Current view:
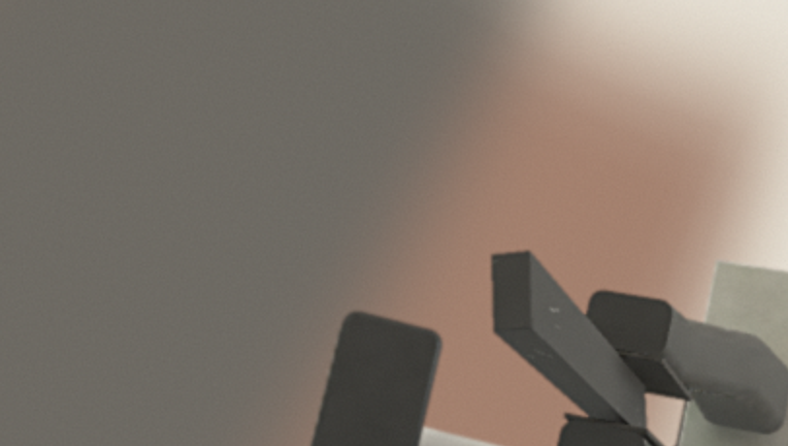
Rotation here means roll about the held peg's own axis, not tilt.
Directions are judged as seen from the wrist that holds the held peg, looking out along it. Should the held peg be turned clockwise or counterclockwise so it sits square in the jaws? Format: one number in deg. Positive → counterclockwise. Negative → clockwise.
15
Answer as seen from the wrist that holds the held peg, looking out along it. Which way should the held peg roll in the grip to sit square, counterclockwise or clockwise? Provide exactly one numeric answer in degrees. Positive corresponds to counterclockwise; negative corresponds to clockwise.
15
